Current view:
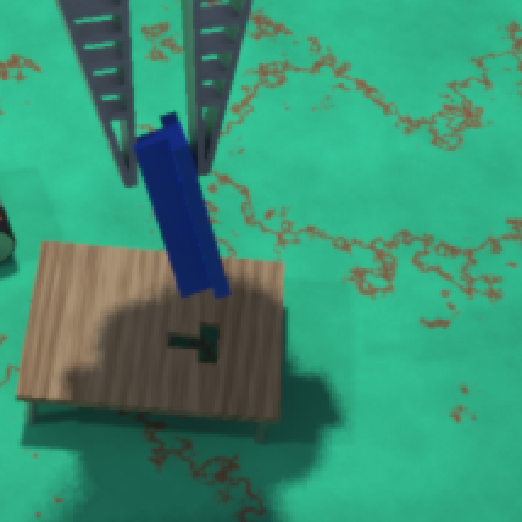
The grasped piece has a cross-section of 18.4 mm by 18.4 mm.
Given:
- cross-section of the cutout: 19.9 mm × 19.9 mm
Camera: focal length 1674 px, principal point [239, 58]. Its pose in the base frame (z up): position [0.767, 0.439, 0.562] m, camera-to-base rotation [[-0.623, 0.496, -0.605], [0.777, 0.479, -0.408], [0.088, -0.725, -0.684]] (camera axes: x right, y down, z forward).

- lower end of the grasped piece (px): [202, 285]
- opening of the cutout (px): [194, 340]
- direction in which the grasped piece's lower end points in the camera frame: [0.17, 0.72, 0.67]
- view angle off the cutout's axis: 37 degrees
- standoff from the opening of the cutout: 36.4 mm
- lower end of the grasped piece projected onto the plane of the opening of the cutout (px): [195, 342]
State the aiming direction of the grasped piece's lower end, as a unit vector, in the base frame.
[-0.16, 0.20, -0.97]
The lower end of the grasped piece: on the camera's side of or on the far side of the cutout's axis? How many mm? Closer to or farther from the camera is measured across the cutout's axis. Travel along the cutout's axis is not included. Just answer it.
camera's side, 1.2 mm
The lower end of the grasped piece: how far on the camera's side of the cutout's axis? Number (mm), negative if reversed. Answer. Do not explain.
1.2
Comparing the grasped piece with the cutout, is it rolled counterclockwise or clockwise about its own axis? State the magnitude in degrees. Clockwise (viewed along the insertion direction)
counterclockwise, 19 degrees
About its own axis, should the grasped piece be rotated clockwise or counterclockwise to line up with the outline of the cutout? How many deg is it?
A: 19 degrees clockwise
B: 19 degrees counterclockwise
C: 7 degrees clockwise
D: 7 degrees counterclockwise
A
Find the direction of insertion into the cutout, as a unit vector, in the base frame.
[0.00, 0.00, -1.00]
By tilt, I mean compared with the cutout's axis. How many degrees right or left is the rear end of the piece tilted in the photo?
15° left.
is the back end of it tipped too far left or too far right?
left
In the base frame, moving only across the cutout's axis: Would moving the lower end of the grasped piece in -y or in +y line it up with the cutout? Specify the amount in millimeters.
-y, 1.2 mm
